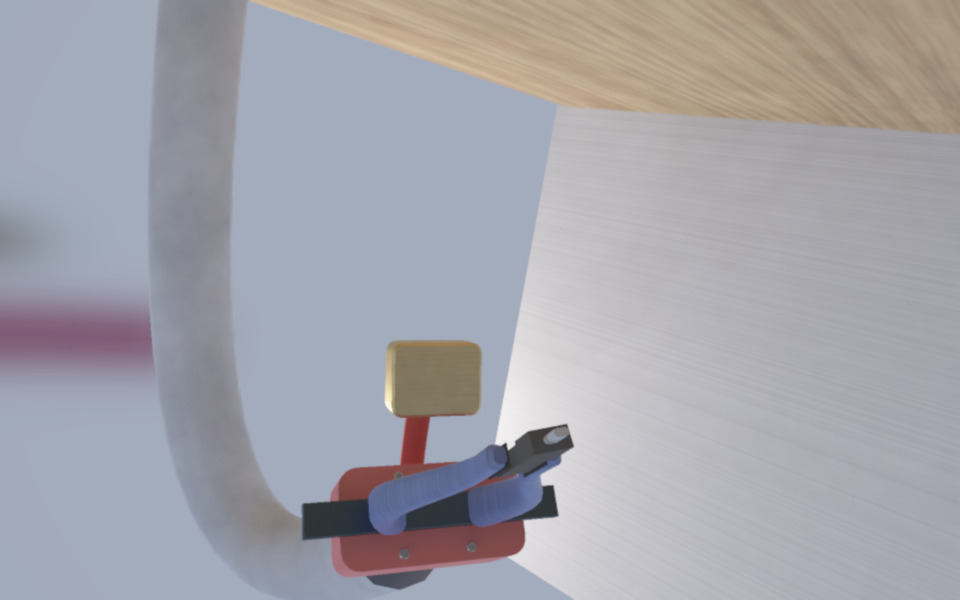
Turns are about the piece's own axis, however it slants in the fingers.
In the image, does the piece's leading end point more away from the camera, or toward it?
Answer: Toward
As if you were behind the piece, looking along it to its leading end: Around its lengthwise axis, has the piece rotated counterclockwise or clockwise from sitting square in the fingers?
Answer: Clockwise
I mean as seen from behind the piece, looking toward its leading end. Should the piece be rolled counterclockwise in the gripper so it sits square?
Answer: Yes
